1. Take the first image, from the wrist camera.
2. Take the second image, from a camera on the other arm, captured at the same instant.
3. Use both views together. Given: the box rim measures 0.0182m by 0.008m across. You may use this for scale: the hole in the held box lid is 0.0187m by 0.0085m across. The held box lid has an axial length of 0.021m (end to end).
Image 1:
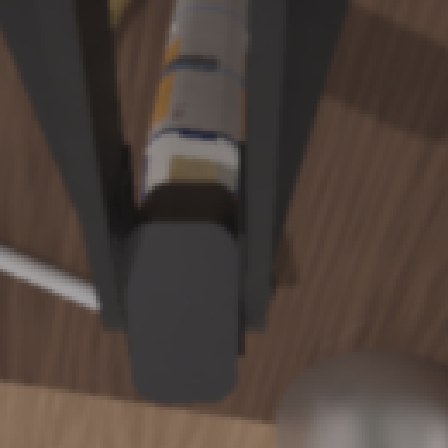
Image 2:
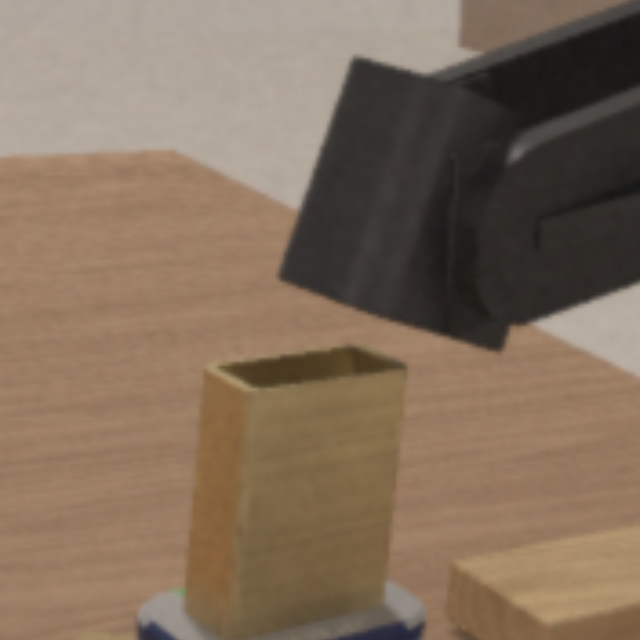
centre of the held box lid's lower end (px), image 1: [191, 261]
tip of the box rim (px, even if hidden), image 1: [178, 287]
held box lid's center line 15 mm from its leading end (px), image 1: [185, 298]
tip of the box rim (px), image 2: [307, 366]
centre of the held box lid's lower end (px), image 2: [391, 316]
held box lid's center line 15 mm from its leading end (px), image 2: [443, 160]
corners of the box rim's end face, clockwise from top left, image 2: [198, 365], [360, 342], [413, 367], [250, 393]
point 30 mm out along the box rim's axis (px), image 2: [339, 36]
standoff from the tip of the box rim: 4.0 mm
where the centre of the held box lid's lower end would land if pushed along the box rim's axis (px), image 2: [386, 359]
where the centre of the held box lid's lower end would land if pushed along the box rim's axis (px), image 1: [192, 244]
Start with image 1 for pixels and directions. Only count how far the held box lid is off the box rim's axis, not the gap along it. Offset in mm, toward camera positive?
8.3 mm
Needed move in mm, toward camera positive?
-8.3 mm
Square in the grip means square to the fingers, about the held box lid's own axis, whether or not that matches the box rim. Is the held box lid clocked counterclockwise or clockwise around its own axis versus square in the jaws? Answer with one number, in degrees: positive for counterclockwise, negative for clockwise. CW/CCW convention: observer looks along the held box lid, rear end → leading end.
0
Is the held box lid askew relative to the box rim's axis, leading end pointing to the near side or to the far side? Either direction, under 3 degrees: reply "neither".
far side
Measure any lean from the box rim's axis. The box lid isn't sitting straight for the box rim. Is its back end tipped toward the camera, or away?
Toward
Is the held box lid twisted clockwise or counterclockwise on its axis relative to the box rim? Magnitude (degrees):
counterclockwise, 9 degrees
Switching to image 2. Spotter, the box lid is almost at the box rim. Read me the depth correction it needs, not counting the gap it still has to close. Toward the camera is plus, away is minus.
+4.4 mm
